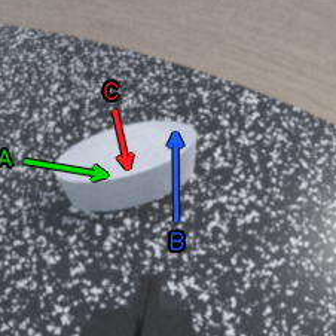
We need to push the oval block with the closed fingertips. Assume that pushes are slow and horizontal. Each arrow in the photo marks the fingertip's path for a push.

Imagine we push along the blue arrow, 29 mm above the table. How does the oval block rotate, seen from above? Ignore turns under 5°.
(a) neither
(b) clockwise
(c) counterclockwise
c

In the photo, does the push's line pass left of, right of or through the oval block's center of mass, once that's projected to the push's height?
Right of it

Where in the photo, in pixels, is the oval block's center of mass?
(128, 167)

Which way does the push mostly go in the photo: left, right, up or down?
up

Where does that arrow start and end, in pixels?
From (176, 220) to (175, 134)
